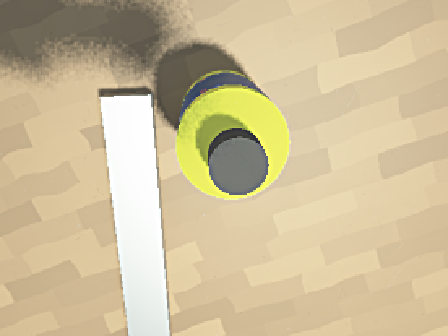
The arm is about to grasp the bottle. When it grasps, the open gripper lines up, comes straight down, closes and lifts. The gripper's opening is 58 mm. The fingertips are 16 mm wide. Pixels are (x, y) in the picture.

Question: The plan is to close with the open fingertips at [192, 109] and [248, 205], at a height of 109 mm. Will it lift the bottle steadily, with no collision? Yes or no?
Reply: Yes
